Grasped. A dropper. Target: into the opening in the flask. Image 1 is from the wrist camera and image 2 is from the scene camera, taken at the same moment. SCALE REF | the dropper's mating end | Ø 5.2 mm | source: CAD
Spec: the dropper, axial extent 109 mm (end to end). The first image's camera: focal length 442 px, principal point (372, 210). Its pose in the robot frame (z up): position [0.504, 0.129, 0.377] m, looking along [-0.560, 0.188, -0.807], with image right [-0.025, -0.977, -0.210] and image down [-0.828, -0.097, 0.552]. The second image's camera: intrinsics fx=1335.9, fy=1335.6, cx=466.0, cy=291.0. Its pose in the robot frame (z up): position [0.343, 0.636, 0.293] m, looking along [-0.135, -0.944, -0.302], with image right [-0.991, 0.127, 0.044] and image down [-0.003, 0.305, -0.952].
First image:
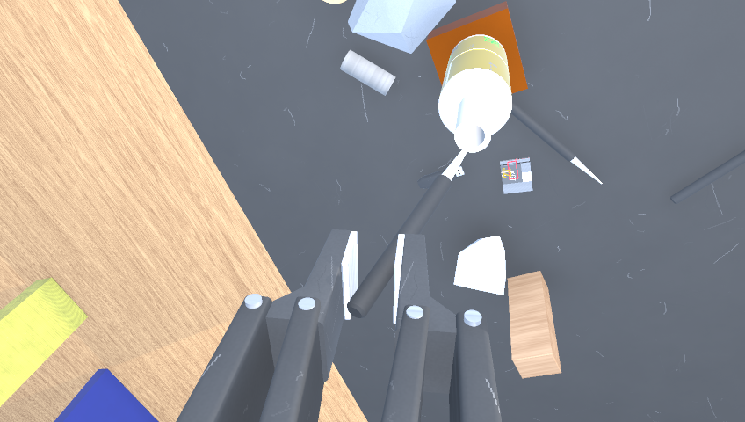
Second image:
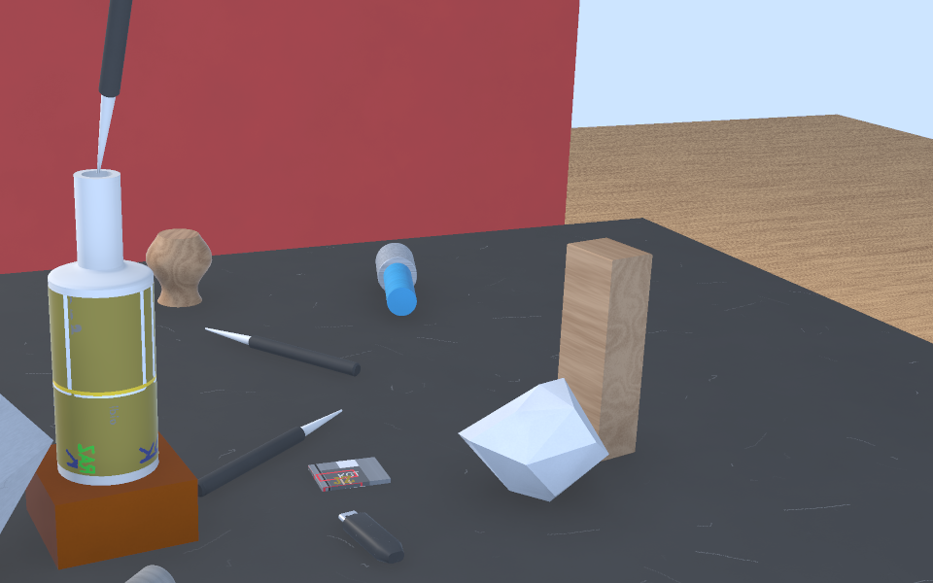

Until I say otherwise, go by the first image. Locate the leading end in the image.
(473, 137)

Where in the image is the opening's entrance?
(472, 136)

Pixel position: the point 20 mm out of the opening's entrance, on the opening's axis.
(471, 155)

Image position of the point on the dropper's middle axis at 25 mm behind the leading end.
(453, 167)

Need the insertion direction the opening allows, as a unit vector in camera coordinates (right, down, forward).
[0.21, -0.55, 0.81]

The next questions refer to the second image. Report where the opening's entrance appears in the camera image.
(97, 173)

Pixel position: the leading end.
(98, 172)

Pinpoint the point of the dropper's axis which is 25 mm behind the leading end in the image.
(105, 116)

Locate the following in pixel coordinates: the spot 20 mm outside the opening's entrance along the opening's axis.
(94, 121)

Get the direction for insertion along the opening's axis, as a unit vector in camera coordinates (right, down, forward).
[-0.04, 0.95, 0.30]

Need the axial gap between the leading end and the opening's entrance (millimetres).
0.3 mm

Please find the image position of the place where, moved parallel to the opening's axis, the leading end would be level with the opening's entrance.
(98, 173)

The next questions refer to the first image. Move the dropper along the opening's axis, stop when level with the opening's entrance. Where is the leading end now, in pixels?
(473, 137)

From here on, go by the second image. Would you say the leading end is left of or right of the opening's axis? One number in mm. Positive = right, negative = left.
0.5

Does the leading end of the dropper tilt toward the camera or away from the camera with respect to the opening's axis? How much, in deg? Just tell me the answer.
Away, 20.0°

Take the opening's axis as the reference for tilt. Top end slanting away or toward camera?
toward

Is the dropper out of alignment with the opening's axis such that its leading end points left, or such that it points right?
Left

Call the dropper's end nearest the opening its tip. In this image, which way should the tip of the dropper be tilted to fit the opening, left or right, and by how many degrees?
Right, 8.0 degrees

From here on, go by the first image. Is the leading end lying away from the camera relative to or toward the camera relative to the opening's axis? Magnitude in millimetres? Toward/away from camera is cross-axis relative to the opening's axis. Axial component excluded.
Away, 0.4 mm

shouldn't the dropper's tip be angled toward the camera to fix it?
no

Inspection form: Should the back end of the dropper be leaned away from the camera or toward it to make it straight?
The back end should be leaned 10.4° toward the camera.

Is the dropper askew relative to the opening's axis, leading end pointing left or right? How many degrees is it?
Right, 19.0°

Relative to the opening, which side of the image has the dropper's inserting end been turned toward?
Right
